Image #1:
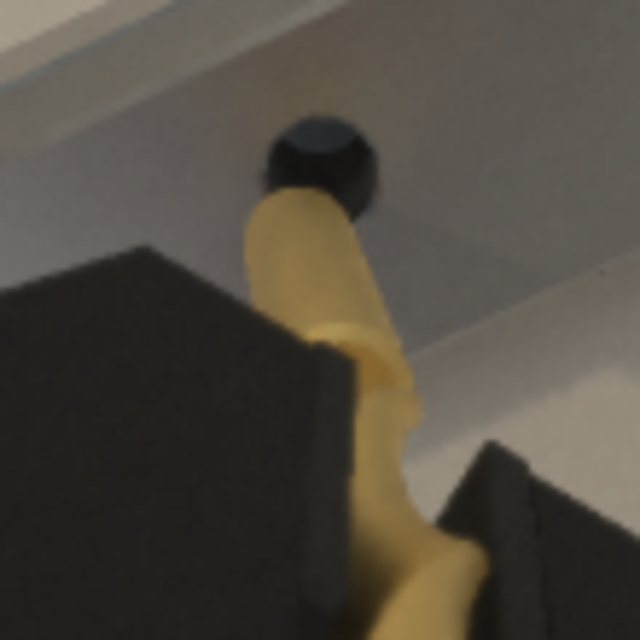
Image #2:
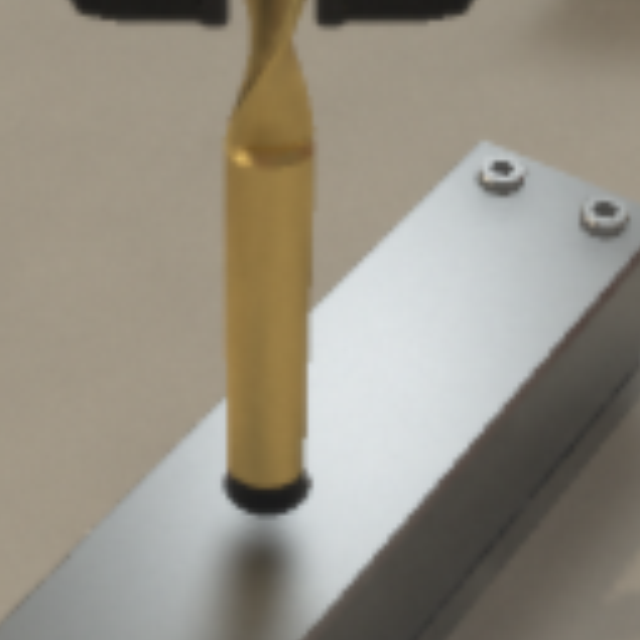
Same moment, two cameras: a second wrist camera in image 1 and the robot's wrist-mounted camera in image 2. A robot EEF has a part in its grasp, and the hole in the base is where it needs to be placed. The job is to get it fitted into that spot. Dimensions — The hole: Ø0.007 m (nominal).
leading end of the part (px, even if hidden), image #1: (298, 241)
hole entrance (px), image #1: (322, 177)
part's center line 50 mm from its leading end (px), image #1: (401, 606)
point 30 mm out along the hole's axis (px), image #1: (330, 385)
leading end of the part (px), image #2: (265, 468)
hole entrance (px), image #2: (267, 483)
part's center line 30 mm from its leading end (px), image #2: (269, 123)
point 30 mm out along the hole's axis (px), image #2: (268, 185)
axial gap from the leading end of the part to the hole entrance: 4.6 mm
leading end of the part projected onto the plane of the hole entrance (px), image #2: (265, 506)
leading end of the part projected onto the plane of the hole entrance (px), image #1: (297, 215)
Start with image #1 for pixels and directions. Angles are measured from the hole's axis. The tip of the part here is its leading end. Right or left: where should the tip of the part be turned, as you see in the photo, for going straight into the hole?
right
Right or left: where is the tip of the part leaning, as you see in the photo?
left
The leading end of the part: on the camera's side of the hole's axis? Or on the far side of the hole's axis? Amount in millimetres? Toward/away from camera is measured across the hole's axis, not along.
far side, 2.3 mm
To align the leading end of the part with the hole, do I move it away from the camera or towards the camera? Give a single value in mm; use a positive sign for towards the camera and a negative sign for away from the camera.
2.3
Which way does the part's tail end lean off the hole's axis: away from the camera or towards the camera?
towards
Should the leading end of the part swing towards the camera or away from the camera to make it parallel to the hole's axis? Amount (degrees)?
towards, 6.0 degrees
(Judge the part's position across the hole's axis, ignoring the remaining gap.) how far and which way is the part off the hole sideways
1.5 mm left
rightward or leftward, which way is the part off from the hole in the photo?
leftward
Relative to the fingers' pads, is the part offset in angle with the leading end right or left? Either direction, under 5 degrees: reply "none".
none
